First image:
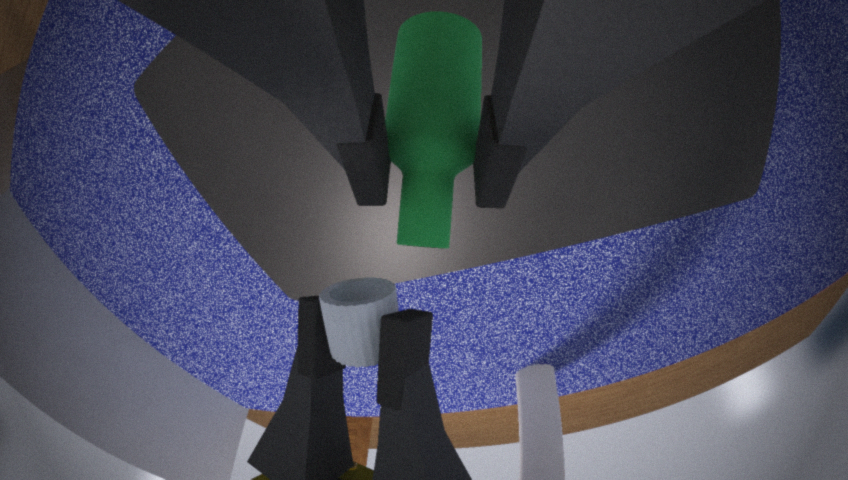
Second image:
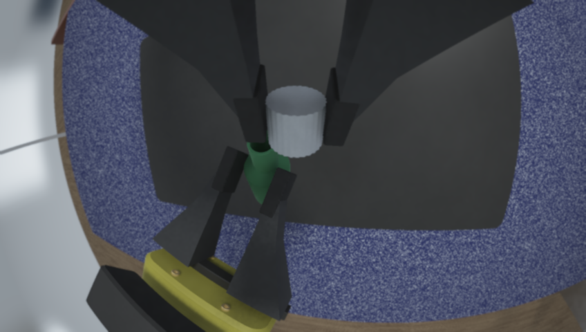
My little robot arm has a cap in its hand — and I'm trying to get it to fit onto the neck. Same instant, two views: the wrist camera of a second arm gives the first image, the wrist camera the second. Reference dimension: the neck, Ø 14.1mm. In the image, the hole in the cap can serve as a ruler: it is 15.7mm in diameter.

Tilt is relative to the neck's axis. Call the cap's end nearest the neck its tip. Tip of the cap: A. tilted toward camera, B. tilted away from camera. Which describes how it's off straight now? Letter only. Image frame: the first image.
A
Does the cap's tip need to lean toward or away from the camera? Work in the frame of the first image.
It needs to lean away from the camera.
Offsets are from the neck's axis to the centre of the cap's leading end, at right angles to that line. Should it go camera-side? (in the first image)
Yes.
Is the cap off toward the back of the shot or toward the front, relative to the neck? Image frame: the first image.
Toward the back
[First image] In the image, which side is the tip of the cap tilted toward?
Left
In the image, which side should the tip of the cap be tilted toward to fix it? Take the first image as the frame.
Right
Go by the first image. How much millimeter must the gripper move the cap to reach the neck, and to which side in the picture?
17 mm to the right
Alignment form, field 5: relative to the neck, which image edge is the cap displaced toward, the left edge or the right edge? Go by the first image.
Left edge
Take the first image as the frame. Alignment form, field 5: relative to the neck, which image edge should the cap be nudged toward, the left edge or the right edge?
Right edge
